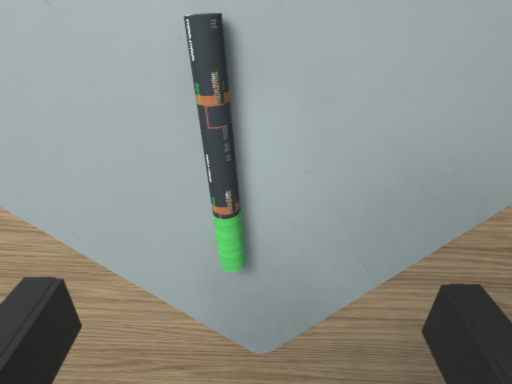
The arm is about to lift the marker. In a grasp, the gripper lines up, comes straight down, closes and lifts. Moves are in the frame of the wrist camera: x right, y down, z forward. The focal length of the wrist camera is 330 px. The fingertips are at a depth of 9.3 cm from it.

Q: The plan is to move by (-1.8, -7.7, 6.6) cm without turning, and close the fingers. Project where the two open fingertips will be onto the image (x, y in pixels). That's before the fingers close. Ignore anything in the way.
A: (112, 96) and (319, 100)

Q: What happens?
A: It's held firmly, and lifts cleanly.
